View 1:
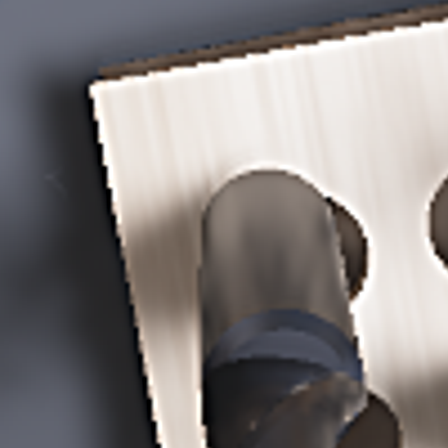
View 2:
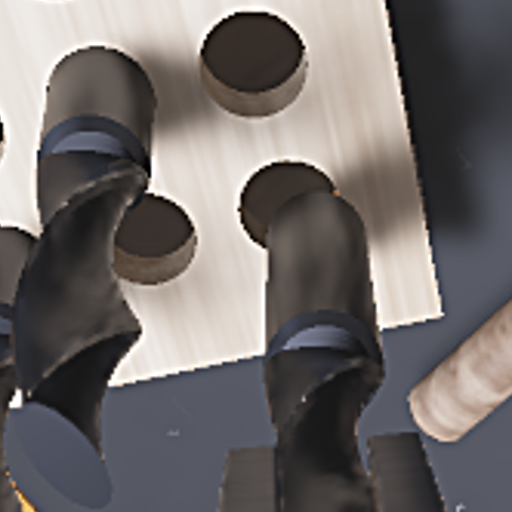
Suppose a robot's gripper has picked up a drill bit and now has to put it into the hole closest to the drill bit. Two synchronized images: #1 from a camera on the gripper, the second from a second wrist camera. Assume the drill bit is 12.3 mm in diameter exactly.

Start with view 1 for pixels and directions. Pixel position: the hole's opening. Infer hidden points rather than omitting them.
(302, 259)
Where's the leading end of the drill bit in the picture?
(267, 229)
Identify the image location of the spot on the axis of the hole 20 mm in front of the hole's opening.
(305, 288)
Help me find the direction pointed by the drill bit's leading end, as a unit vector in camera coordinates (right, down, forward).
[-0.10, -0.26, 0.96]
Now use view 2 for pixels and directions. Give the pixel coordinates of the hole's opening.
(289, 208)
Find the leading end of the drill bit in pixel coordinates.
(316, 237)
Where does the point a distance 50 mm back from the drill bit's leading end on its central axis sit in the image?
(326, 400)
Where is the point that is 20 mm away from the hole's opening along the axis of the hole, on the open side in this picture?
(296, 291)
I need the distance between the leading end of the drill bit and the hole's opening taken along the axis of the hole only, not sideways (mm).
2.1 mm
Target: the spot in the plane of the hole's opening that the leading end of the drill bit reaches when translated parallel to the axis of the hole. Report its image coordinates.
(315, 229)
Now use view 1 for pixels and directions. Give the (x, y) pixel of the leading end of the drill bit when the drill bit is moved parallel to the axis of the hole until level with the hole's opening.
(267, 226)
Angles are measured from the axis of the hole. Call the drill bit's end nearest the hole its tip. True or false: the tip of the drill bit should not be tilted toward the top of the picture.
True
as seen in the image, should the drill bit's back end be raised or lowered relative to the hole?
it should be raised.
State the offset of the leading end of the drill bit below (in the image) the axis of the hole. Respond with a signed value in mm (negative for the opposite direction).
-3.1
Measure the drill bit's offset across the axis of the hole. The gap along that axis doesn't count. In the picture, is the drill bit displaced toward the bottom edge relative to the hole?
No
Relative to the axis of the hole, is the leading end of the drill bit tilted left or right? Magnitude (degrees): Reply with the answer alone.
Left, 1°
